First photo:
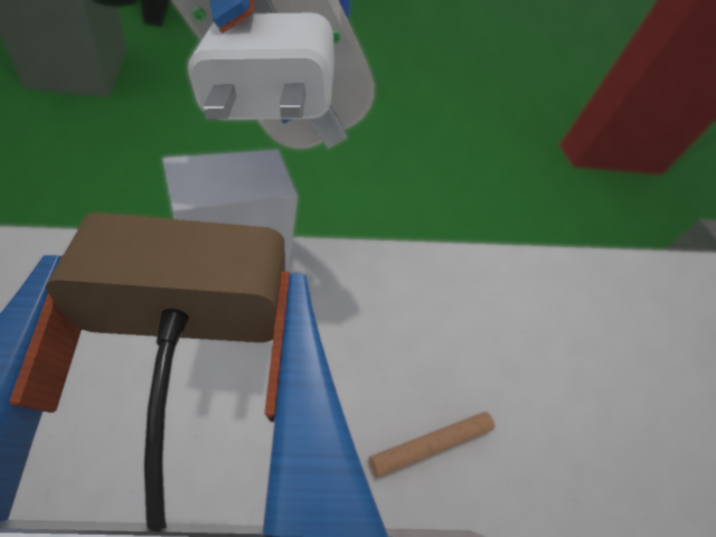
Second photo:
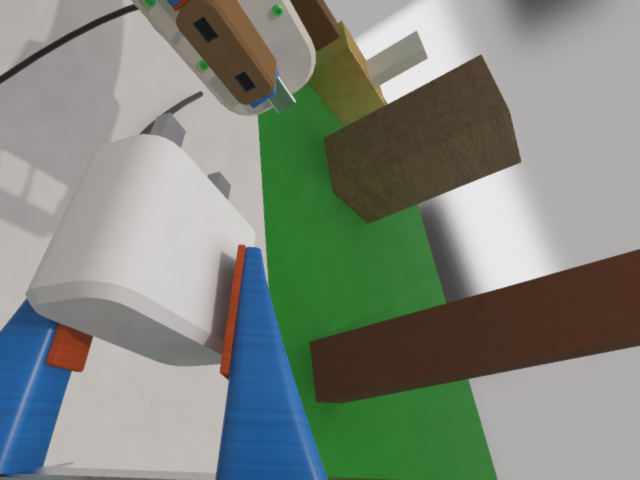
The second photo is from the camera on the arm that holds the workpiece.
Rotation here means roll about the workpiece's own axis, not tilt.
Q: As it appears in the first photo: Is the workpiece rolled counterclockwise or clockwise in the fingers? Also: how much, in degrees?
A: Clockwise, 26 degrees

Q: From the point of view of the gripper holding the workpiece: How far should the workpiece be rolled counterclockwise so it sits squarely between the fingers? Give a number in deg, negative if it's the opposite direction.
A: -26

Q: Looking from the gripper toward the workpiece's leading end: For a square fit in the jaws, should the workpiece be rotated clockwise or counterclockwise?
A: Clockwise

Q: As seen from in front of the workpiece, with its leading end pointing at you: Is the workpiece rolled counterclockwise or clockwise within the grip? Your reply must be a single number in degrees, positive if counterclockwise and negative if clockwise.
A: -26
